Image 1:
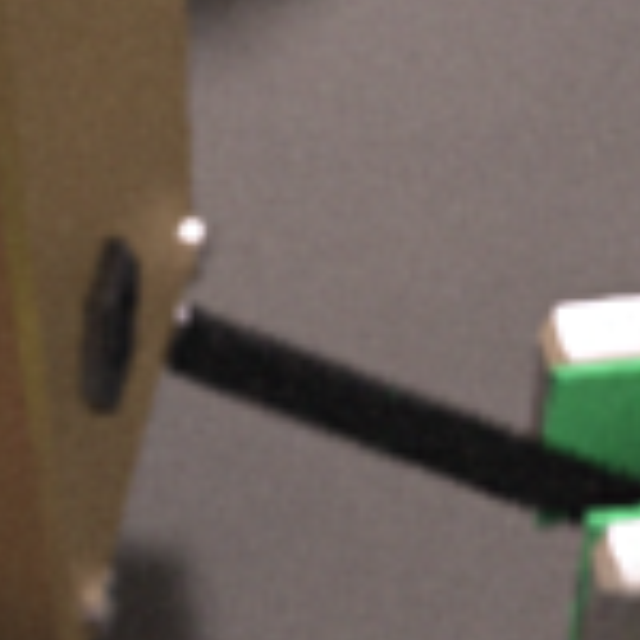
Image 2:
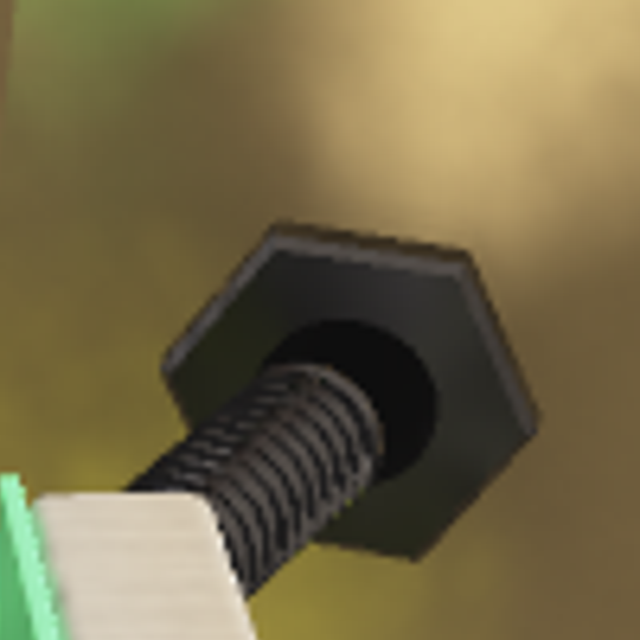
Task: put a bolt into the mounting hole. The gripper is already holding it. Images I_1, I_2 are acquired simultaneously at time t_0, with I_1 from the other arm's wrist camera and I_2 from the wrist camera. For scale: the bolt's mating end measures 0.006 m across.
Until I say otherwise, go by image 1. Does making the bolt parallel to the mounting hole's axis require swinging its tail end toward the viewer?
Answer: no

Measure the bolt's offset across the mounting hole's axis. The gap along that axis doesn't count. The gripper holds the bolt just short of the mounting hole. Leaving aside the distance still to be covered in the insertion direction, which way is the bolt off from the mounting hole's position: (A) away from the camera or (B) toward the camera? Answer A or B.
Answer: B

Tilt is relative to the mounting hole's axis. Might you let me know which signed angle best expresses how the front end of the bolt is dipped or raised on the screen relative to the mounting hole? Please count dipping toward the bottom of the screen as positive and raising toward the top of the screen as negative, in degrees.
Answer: -13°
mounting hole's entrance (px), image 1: (123, 329)
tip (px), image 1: (179, 338)
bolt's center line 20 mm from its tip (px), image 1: (416, 430)
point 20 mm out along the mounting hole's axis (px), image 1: (377, 361)
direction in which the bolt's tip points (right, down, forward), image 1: [-0.93, -0.33, 0.19]
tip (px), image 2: (312, 432)
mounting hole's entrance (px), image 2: (345, 404)
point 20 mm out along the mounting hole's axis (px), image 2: (282, 630)
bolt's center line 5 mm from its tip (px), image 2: (258, 479)
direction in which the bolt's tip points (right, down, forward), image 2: [0.54, -0.31, 0.78]
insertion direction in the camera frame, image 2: [0.28, -0.35, 0.89]
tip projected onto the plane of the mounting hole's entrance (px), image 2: (326, 385)
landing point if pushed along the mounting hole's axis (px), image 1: (120, 331)

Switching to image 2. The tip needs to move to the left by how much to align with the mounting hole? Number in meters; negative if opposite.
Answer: -0.0009

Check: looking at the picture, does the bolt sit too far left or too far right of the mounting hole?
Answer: Too far left

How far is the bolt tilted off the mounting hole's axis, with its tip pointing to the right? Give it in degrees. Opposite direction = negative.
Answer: 16
